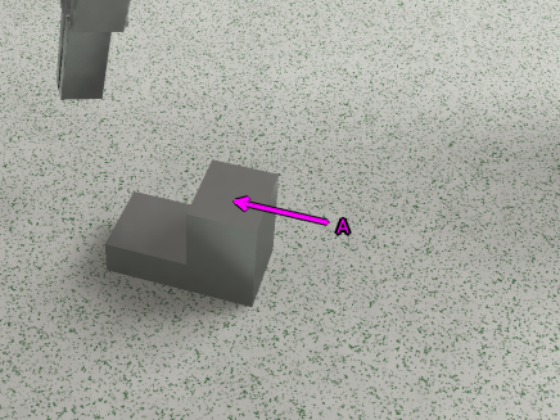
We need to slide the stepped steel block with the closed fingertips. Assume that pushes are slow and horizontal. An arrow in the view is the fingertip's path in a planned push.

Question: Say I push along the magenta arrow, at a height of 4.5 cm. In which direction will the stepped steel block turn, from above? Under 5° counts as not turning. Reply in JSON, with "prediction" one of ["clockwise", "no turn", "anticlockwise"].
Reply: {"prediction": "no turn"}
